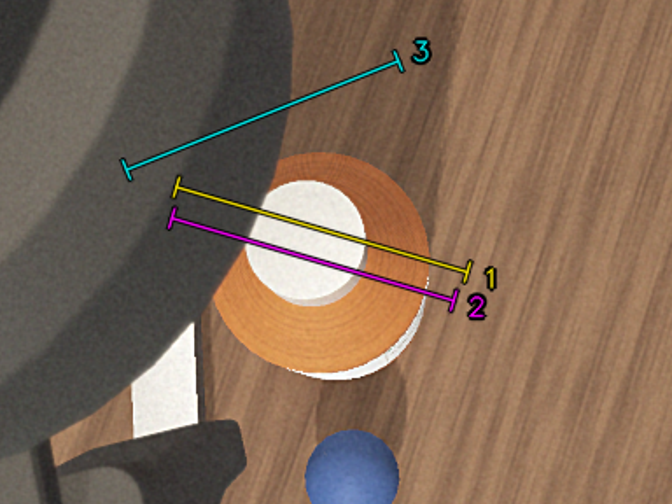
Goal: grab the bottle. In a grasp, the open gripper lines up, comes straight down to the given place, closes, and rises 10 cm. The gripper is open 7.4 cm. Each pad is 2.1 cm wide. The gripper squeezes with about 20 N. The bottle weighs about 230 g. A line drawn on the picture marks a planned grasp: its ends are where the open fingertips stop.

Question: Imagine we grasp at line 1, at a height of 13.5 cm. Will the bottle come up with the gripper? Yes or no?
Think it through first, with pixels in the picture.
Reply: Open fingertips: (176, 187) and (467, 272)
Way in: clear.
The fingers overlap it by 1.1 cm from their tips.
Width at the pads: 2.7 cm
Once gripped, the pads press on it head-on.
Weight: about 230 g
Center of mass: (328, 276), 0.5 cm horizontally from the middle of where it's gripped
The pads can hold that.
Answer: Yes
